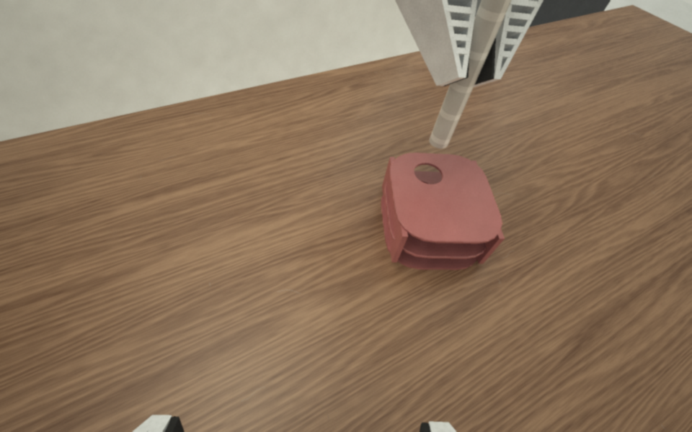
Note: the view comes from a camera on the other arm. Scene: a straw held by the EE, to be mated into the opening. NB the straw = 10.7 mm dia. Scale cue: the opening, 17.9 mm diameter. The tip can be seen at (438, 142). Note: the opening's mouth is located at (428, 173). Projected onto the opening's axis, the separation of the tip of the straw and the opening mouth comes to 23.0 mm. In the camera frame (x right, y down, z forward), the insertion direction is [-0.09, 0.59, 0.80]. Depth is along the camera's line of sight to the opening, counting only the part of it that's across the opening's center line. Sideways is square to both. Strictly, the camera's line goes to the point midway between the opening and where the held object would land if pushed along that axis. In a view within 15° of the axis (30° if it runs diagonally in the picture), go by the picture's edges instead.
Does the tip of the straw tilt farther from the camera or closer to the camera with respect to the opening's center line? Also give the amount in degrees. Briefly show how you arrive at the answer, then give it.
Tip at (438, 142)
50 mm back along its center line: (473, 55)
If it were straight, that would be at (473, 55)
The difference has a component of 0.2 px closer to the camera
At about 1.09 px/mm, that's 0.2 / 1.09 = 0.2 mm
Its top leans asin(0.2 / 50) = 0° that way
=> 0°
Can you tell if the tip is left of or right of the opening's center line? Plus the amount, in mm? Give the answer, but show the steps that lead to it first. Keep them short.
Tip at (438, 142), opening at (428, 173)
Gap along the axis ≈ 23.0 mm
Pushed straight in, it lands at (427, 170)
Its miss has a component of 2.3 px left
Scale that way ≈ 1.66 px/mm
Offset = 2.3 / 1.66 = 1.4 mm
=> 1.4 mm left
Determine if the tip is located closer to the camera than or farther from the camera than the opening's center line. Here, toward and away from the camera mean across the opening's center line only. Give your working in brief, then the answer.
Tip at (438, 142), opening at (428, 173)
Gap along the axis ≈ 23.0 mm
Pushed straight in, it lands at (427, 170)
Its miss has a component of 1.8 px farther from the camera
Scale that way ≈ 1.13 px/mm
Offset = 1.8 / 1.13 = 1.6 mm
=> farther
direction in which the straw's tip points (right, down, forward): [-0.09, 0.59, 0.80]
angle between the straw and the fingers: 44°
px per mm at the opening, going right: 1.7
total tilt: 0°
